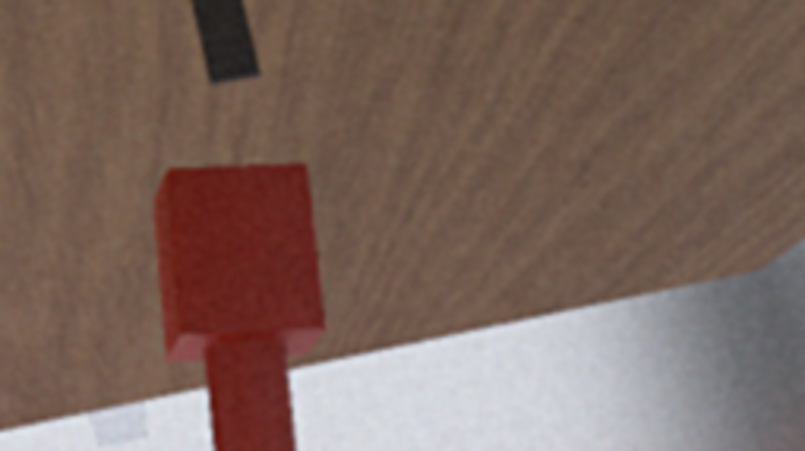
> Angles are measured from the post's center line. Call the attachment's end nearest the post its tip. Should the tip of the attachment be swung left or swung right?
It should be swung left.
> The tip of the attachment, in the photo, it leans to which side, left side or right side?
right
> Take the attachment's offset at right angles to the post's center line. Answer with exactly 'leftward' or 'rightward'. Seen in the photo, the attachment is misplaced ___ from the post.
leftward
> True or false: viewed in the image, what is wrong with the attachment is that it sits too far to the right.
False
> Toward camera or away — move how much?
6.6 mm away from the camera.
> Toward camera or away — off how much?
6.6 mm toward the camera.
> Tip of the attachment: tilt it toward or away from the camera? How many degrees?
Toward, 5°
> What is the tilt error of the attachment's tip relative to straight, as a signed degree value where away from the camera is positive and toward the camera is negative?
+5°
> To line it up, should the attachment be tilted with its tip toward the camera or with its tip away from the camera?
Tilt it 5° with its tip toward the camera.
